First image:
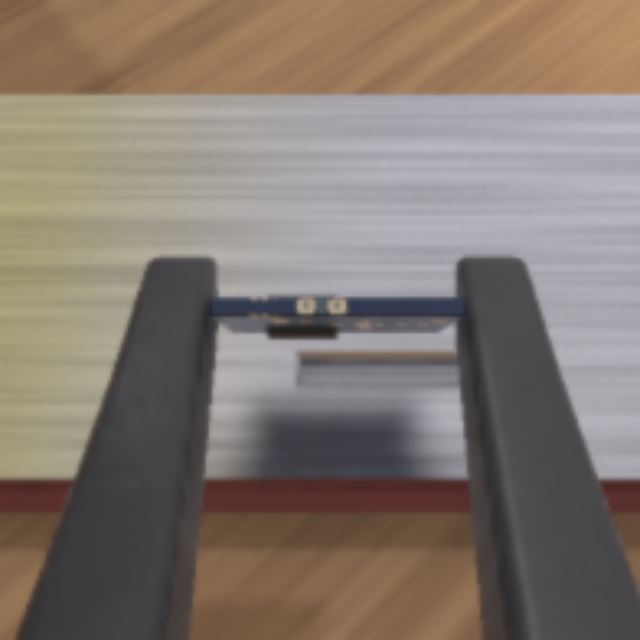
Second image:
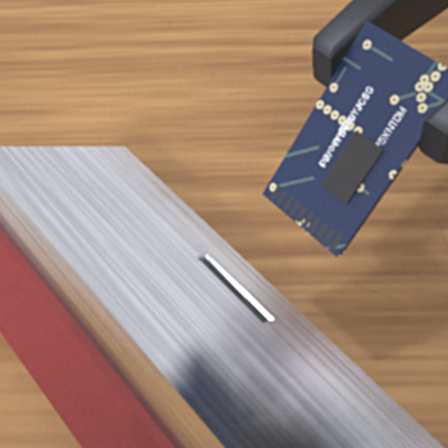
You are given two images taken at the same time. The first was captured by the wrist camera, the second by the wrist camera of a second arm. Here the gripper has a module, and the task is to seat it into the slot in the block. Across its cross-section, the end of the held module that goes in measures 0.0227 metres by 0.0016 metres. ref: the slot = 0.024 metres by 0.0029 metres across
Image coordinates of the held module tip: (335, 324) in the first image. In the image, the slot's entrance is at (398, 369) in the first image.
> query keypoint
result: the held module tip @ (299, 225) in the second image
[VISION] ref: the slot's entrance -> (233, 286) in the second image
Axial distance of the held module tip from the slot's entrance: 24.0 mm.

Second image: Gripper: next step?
Tilt the module's rear end 5° to the left and 9° toward the viewer, pivoting on its tip. Shift the module 6.8 mm to the left and 3.6 mm away from the viewer. Then push it straight in.
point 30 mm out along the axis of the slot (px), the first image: (406, 311)
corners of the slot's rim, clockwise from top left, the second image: (198, 256), (206, 255), (270, 318), (263, 321)
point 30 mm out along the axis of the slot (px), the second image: (286, 180)
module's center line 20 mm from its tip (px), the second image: (352, 142)
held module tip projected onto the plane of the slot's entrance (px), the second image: (254, 307)
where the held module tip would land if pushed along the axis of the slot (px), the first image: (335, 369)

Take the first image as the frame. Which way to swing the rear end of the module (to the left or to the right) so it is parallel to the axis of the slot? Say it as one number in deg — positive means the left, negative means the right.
0

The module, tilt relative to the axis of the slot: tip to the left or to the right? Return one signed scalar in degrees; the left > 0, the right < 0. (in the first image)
0

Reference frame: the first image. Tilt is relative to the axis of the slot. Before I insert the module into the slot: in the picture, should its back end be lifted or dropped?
Lifted

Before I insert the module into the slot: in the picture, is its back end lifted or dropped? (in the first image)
Dropped
